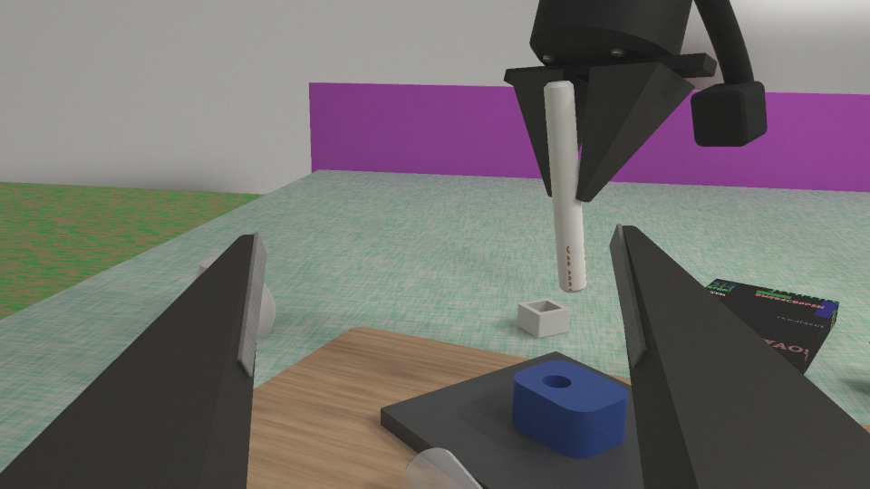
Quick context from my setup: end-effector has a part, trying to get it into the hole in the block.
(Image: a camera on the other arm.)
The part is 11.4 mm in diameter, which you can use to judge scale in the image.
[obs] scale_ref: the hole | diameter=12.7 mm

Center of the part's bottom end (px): (573, 289)
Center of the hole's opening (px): (556, 381)
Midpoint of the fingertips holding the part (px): (568, 199)
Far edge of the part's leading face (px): (573, 286)
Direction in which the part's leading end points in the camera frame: [0.12, 0.96, 0.26]
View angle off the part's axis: 70.1°
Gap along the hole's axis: 4.3 cm
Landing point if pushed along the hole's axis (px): (566, 385)
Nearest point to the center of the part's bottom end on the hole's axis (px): (562, 286)

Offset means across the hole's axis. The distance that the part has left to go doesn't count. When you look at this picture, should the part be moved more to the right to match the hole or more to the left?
left

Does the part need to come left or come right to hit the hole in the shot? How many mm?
Left, 4 mm

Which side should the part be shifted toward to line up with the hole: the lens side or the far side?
the far side

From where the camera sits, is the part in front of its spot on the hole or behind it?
in front
